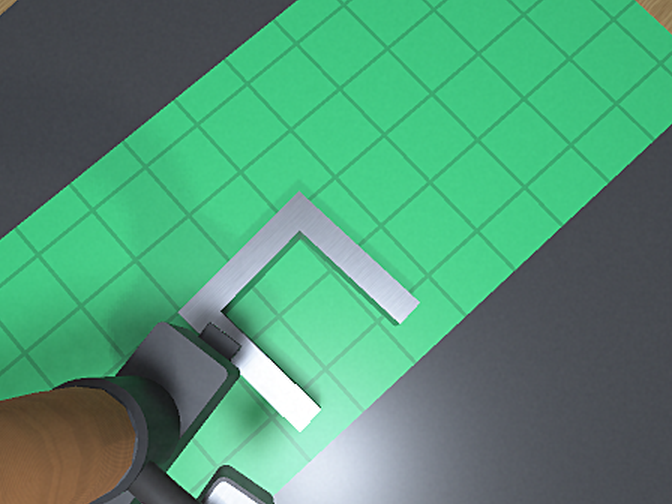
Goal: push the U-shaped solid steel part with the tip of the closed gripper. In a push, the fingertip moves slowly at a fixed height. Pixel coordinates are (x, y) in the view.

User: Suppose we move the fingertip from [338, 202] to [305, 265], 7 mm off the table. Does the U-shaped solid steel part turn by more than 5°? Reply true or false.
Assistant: false
